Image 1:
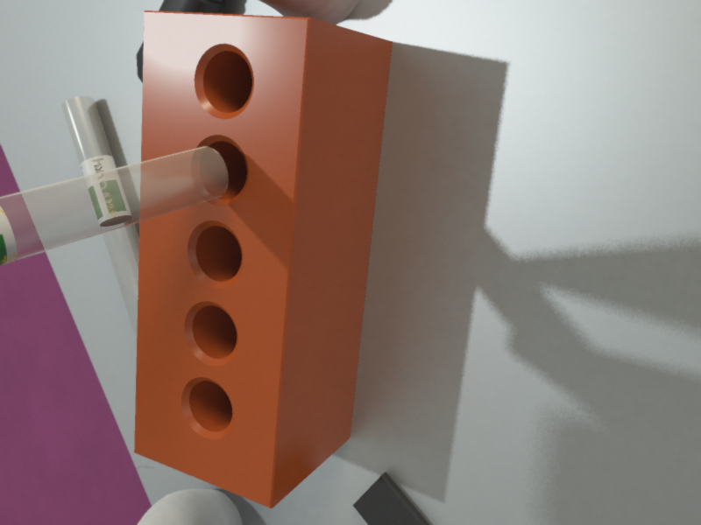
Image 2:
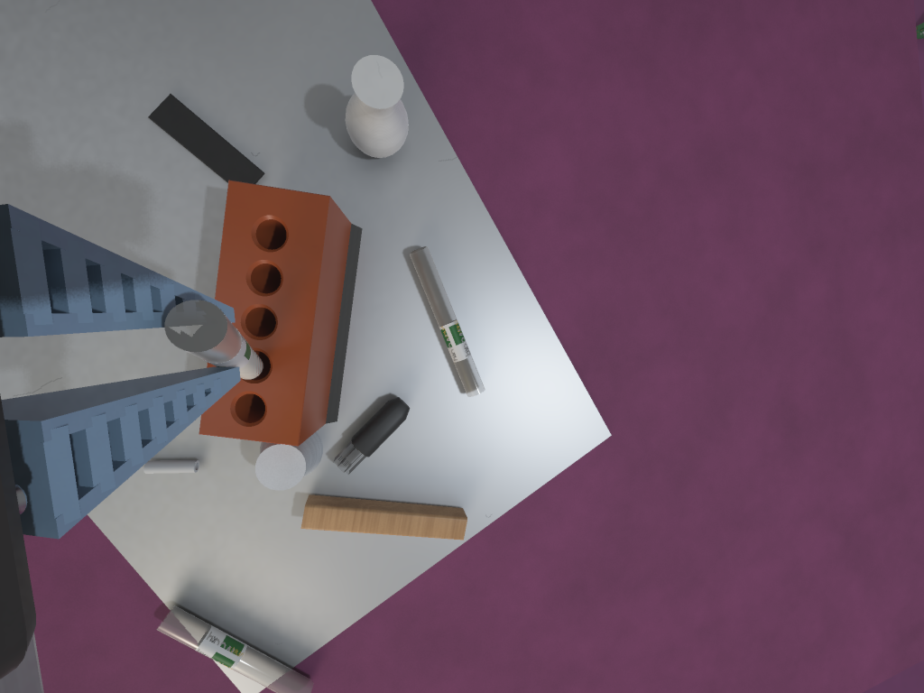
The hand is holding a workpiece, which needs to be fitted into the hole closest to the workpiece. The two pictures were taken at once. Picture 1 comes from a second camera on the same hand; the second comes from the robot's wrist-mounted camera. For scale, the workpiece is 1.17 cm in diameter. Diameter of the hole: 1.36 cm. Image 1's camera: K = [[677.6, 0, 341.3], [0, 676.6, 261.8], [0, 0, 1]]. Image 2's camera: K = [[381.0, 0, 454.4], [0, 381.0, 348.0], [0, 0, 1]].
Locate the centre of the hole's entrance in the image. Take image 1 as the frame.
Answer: (218, 170)

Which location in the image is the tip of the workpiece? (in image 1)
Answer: (214, 171)

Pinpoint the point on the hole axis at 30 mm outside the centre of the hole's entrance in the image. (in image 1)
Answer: (122, 179)

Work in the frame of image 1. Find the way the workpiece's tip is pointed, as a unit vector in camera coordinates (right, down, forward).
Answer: [0.71, -0.32, 0.63]

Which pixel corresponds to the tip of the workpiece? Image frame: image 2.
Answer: (248, 366)

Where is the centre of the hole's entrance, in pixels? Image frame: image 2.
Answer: (254, 365)

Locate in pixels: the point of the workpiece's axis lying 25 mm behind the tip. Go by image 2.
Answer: (240, 360)

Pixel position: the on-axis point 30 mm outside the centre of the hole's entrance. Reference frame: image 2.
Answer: (215, 372)

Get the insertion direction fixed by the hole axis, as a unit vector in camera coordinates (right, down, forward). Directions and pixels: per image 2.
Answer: [-0.05, -0.04, 1.00]

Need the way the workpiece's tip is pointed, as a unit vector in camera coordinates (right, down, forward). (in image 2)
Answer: [-0.37, 0.14, 0.92]

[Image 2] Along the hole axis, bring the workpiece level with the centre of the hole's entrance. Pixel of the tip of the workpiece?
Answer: (251, 365)

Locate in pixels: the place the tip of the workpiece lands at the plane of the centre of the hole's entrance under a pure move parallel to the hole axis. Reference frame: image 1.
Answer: (222, 170)

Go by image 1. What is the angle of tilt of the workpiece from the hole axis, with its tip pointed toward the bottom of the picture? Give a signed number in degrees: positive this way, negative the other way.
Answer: -9

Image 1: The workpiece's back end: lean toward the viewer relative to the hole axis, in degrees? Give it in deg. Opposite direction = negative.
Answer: -20

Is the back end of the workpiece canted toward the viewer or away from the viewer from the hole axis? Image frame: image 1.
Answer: Away

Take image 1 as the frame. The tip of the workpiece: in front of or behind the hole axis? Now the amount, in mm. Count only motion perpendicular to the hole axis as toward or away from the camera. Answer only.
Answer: 1.0 mm in front

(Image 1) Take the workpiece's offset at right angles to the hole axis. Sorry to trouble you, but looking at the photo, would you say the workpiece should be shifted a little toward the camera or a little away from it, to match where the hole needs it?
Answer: away
